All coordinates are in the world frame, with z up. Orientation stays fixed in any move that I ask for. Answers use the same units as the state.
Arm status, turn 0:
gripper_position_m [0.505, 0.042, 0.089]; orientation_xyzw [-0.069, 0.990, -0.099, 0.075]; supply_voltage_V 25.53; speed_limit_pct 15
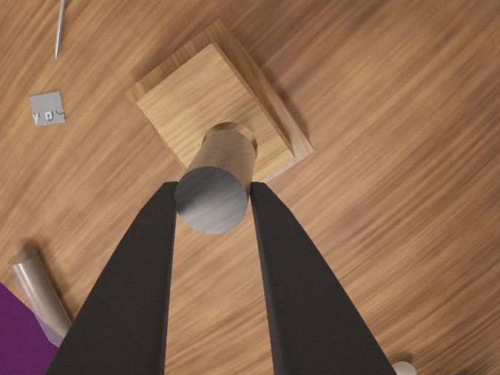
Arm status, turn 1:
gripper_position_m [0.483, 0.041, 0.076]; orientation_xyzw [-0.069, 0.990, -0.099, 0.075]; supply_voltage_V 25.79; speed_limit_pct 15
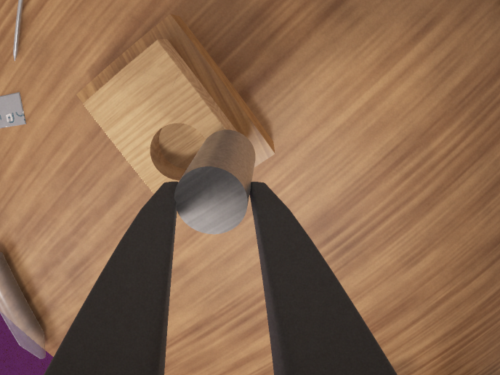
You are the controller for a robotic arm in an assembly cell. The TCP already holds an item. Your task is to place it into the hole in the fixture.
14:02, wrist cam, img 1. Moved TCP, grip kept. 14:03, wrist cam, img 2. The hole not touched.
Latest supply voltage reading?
25.79 V
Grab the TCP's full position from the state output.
[0.483, 0.041, 0.076]
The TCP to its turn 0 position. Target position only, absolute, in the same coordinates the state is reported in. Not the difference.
[0.505, 0.042, 0.089]
